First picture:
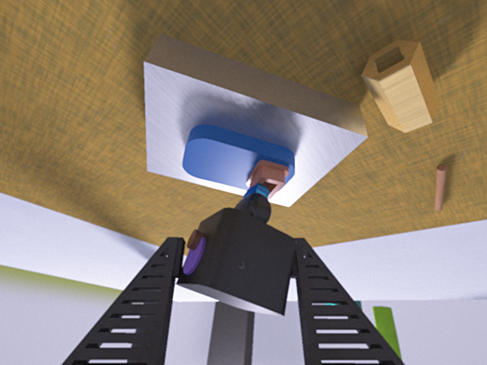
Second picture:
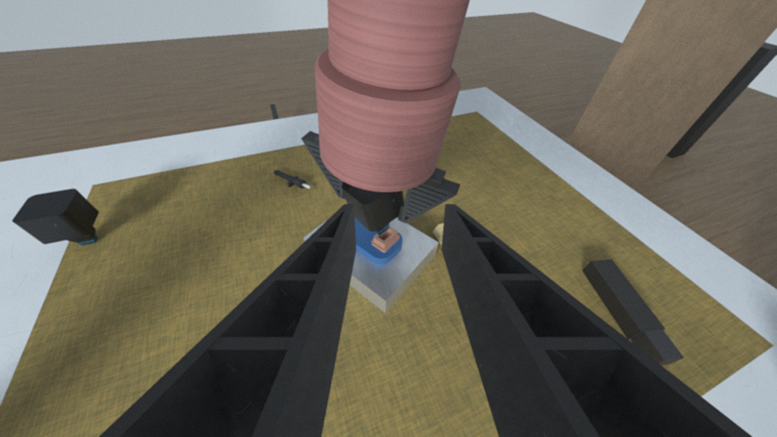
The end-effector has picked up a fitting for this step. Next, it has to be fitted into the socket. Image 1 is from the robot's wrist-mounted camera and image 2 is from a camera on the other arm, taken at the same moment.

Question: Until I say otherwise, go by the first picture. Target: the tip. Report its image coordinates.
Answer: (257, 188)
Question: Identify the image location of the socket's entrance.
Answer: (265, 189)
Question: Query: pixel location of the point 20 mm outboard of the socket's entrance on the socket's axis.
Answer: (264, 223)
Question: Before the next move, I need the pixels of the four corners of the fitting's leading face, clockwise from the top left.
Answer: (247, 189), (258, 182), (267, 187), (256, 194)
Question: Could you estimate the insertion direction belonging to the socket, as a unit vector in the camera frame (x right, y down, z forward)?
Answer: [0.10, -0.83, 0.55]
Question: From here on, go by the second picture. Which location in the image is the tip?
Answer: (382, 230)
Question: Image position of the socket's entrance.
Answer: (385, 234)
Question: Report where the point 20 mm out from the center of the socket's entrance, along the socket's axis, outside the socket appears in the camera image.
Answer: (386, 219)
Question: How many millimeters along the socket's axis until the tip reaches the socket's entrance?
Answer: 1.1 mm
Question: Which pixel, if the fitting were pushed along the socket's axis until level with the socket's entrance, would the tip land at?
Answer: (382, 231)
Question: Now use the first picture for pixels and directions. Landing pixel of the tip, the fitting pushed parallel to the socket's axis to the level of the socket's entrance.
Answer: (257, 186)
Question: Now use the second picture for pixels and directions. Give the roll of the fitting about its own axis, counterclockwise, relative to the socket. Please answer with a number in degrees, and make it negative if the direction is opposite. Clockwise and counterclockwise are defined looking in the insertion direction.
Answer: -12
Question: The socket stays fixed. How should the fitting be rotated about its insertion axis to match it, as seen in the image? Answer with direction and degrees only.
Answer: counterclockwise 12 degrees
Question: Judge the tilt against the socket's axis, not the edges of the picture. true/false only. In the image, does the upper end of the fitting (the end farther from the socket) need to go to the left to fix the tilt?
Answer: false
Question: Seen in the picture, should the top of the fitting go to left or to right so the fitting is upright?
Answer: right
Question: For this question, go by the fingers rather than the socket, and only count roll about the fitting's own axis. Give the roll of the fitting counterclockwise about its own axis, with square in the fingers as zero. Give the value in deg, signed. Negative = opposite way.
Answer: -29
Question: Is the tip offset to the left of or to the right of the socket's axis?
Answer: Left
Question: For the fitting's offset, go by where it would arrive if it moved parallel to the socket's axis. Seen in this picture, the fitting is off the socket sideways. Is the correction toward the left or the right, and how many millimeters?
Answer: Toward the right, 3.6 mm
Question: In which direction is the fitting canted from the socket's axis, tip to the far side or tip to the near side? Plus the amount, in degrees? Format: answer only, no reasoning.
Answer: Near side, 2°
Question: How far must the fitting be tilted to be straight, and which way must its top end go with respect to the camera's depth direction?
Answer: 2 degrees, top end toward the camera
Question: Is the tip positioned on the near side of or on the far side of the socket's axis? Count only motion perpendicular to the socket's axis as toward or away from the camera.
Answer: Far side
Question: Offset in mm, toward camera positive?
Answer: -3.4 mm
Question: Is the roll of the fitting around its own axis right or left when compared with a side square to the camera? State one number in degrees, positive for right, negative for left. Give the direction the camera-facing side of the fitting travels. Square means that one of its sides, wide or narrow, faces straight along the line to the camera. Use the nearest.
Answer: 28
